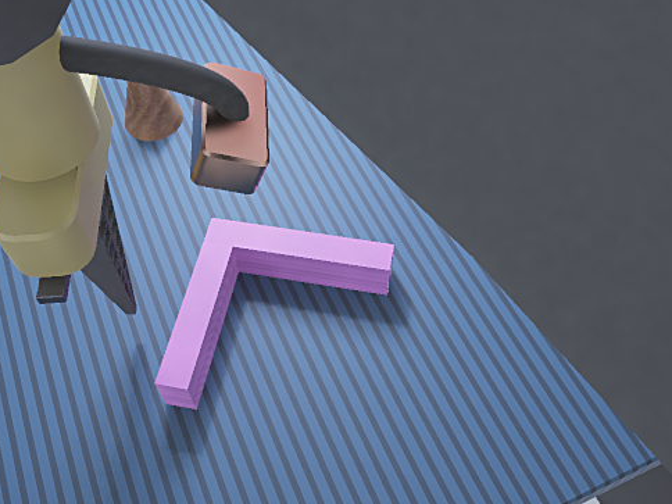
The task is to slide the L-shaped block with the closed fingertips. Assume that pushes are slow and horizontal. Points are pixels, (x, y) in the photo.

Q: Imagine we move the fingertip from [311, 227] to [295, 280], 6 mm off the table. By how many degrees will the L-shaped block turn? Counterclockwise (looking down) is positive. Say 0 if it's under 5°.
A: -11

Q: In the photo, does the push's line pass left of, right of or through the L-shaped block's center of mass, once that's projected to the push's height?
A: Right of it

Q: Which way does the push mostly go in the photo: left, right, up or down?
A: down
